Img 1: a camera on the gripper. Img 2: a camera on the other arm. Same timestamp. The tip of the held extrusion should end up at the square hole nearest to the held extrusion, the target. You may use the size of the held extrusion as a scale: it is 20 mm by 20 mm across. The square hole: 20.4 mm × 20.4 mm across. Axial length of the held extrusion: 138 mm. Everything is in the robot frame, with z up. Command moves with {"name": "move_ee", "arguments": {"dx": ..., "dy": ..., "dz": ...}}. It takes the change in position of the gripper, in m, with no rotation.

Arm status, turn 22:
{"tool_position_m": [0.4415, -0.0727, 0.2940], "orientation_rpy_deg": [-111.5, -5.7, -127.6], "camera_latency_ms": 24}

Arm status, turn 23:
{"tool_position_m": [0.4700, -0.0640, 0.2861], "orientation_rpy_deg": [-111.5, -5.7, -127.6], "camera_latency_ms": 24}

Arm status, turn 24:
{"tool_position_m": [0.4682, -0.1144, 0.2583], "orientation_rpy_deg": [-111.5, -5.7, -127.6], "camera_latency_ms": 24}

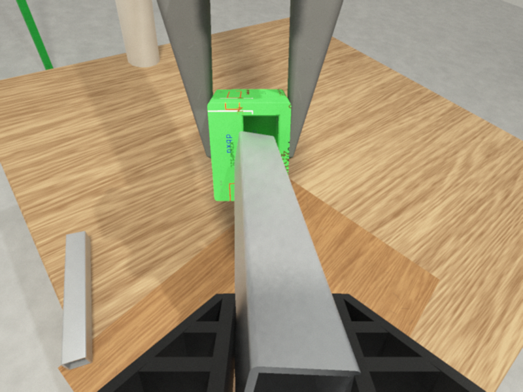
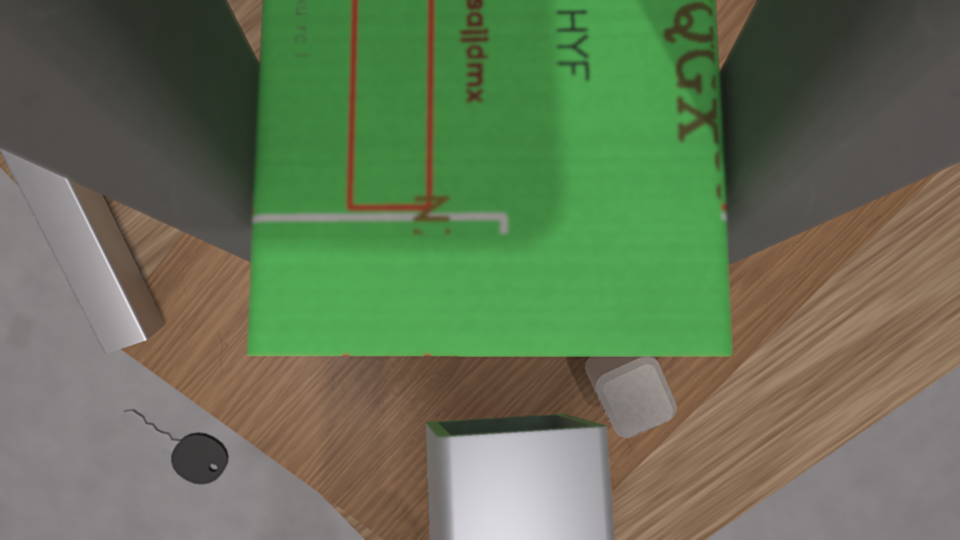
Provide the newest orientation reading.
[-111.5, -5.7, -127.6]

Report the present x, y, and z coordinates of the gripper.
[0.4682, -0.1144, 0.2583]

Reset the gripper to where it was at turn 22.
{"name": "move_ee", "arguments": {"dx": -0.0267, "dy": 0.0417, "dz": 0.0357}}
